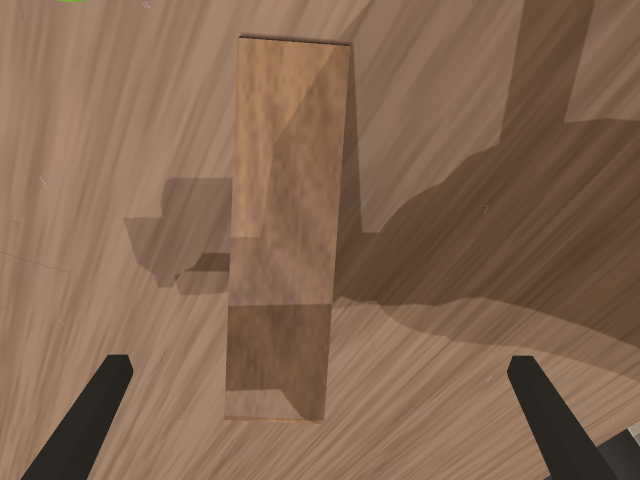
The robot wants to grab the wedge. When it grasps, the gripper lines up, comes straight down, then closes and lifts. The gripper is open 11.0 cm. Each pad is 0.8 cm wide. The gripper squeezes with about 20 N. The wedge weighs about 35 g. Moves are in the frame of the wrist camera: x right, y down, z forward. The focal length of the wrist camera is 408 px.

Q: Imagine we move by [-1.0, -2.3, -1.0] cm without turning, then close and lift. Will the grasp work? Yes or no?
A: Yes

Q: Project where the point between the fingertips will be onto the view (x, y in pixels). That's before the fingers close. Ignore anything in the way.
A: [281, 287]

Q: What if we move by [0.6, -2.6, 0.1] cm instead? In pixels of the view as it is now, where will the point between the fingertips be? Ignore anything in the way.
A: [341, 272]
